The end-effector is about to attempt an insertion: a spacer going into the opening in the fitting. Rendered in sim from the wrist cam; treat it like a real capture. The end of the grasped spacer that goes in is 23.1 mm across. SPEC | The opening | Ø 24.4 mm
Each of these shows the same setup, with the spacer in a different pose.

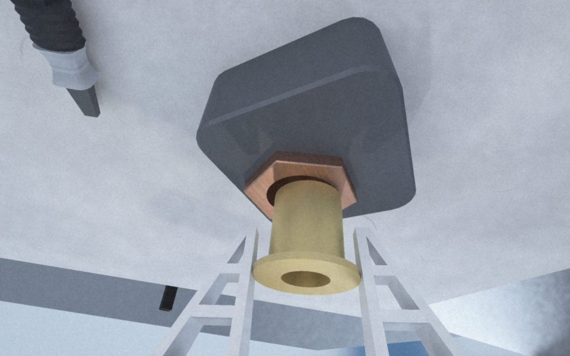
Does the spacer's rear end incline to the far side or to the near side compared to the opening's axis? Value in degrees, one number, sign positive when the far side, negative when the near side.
0
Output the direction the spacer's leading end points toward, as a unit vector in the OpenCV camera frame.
[0.08, -0.79, 0.61]

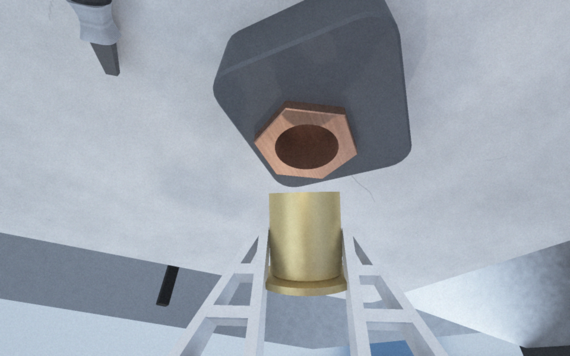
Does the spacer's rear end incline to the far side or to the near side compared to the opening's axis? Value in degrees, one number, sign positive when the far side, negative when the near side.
+35
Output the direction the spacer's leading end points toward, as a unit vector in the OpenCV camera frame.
[-0.02, -1.00, 0.07]

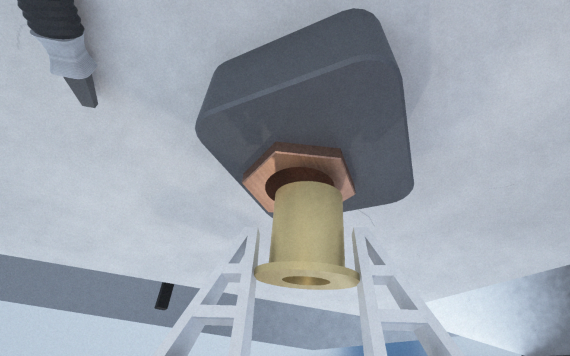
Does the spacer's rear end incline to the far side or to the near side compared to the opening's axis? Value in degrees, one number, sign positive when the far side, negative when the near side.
+8
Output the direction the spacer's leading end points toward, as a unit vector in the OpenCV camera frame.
[0.07, -0.86, 0.50]

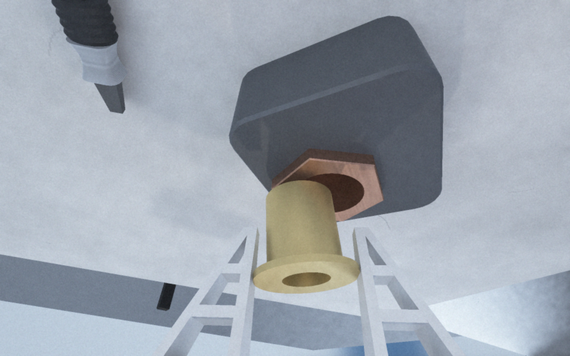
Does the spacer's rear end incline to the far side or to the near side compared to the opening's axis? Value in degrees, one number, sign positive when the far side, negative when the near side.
+2
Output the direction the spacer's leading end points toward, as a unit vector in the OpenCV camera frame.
[-0.05, -0.80, 0.59]

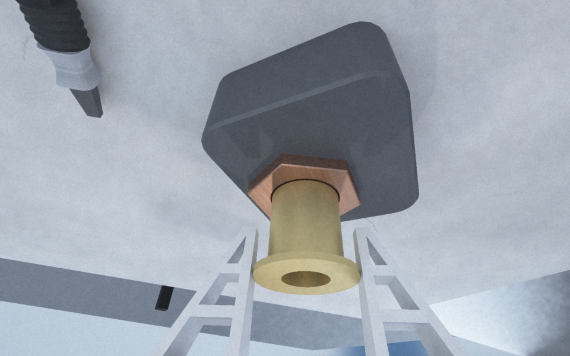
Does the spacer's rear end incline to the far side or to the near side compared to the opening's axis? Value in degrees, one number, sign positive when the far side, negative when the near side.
0
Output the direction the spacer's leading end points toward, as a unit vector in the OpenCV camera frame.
[0.04, -0.78, 0.62]

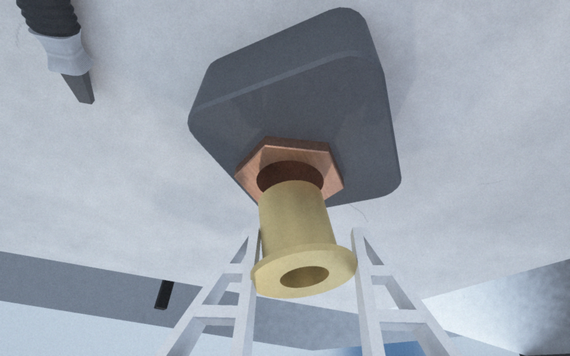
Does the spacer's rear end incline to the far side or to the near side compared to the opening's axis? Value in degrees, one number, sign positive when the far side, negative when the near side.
-5
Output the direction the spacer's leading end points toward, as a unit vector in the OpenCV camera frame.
[-0.13, -0.72, 0.68]

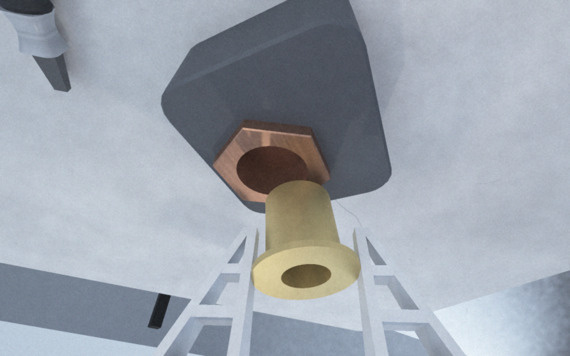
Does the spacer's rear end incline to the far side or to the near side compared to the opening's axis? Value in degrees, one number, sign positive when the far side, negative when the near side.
-5
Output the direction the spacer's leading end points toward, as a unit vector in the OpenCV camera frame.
[-0.05, -0.69, 0.73]
